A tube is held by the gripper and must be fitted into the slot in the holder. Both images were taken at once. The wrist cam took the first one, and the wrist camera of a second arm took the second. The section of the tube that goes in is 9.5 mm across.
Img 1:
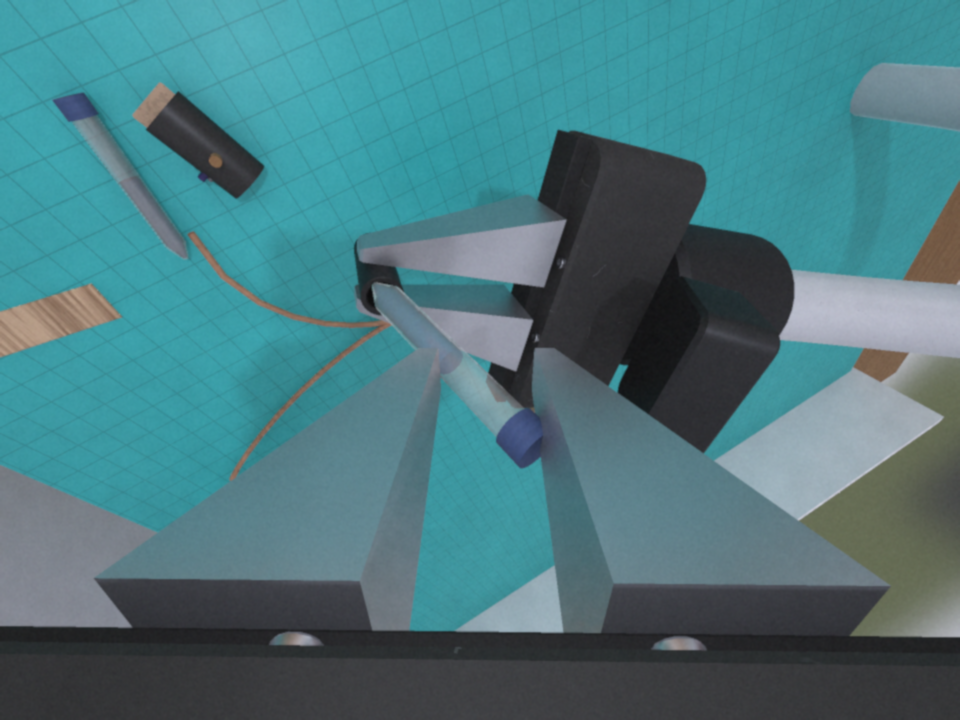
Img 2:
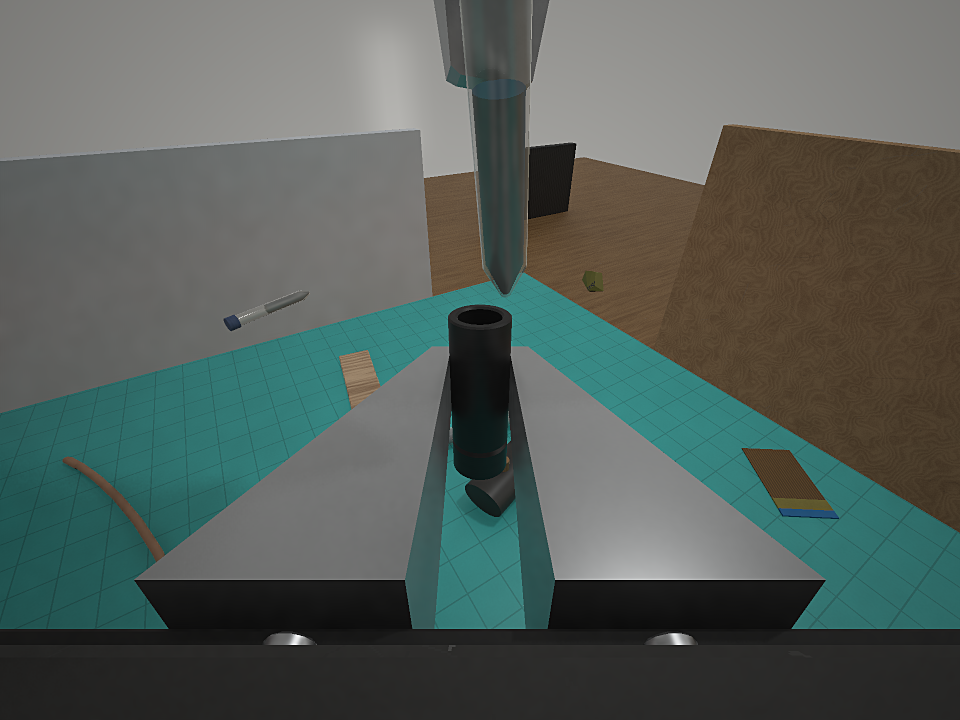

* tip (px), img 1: (375, 285)
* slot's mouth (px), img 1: (382, 297)
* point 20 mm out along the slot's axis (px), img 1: (389, 327)
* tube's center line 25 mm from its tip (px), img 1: (417, 328)
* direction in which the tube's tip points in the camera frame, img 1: [-0.62, -0.59, 0.51]
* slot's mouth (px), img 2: (480, 315)
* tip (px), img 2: (505, 294)
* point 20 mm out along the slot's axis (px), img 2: (480, 223)
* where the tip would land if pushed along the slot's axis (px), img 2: (504, 310)
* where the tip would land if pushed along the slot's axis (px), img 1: (374, 280)
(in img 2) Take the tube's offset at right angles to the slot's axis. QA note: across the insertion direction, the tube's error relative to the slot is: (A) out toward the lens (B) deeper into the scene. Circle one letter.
B
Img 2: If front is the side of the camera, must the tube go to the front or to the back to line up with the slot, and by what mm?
To the front, 3.5 mm.
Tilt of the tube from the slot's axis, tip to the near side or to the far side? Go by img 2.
far side
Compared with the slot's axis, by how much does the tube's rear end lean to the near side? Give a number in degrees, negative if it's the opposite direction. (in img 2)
24
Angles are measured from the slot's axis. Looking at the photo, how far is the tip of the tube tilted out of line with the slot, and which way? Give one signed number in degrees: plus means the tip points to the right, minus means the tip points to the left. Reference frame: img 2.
3°
